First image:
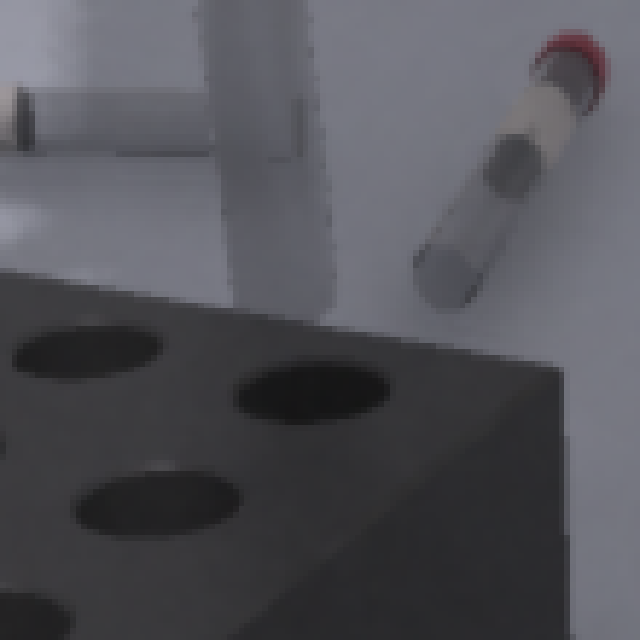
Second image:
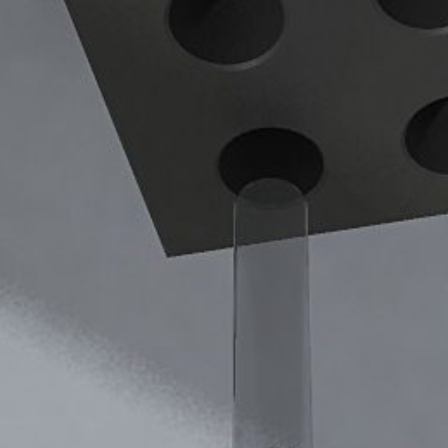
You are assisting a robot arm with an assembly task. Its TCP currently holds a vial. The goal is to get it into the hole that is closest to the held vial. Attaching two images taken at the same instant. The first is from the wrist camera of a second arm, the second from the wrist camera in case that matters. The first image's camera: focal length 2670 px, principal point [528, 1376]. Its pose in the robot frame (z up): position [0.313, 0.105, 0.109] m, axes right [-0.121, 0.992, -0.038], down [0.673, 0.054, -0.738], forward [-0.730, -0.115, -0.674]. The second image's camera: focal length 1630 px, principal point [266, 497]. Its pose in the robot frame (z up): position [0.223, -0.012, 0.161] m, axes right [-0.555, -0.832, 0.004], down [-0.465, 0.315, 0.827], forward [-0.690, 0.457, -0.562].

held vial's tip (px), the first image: [287, 306]
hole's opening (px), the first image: [312, 389]
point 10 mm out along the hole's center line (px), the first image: [300, 257]
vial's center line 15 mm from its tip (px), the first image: [262, 96]
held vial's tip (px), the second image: [270, 202]
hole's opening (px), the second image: [271, 169]
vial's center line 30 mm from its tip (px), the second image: [272, 416]
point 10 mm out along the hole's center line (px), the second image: [271, 234]
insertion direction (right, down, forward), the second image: [0.00, -0.83, 0.56]
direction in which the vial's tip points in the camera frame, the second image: [0.00, -0.81, 0.58]
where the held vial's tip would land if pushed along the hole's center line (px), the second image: [270, 157]
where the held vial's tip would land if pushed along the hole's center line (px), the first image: [296, 398]
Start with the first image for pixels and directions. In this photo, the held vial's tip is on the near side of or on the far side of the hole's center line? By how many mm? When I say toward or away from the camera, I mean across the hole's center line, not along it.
near side, 1.4 mm
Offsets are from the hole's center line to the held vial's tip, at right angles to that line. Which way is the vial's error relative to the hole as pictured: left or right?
Left
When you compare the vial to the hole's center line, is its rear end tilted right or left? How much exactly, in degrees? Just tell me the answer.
left, 1 degree
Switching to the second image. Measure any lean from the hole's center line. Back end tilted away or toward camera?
toward
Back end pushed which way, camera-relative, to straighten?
Away from the camera.
